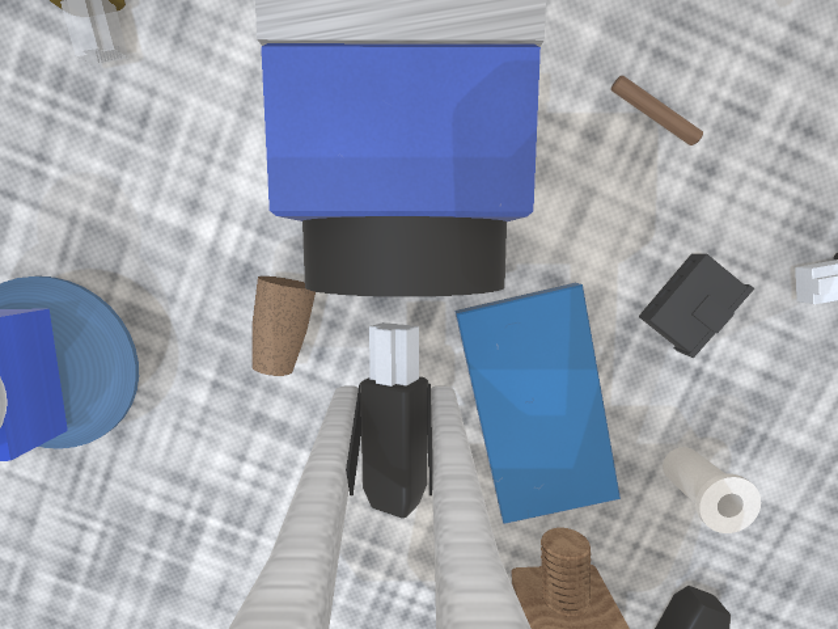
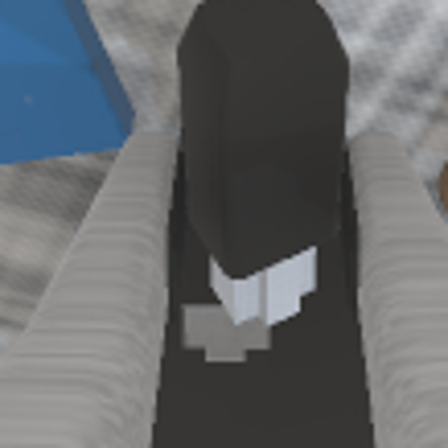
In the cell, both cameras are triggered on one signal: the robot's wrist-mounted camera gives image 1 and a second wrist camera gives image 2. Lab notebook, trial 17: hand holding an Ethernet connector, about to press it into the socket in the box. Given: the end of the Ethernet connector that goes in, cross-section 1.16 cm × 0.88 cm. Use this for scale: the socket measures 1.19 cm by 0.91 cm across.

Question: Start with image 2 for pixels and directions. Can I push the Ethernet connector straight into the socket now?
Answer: Not yet. Twist the Ethernet connector 29 degrees clockwise, as seen from its back end. Move the Ethernet connector 5 mm left and 1 mm away from the camera. Then push it straight in.
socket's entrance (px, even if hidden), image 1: (413, 286)
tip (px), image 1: (393, 326)
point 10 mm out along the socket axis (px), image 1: (413, 323)
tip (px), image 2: (262, 289)
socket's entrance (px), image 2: (225, 327)
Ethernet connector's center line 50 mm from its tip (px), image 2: (262, 29)
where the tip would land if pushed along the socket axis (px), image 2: (262, 330)
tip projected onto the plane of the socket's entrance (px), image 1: (393, 286)
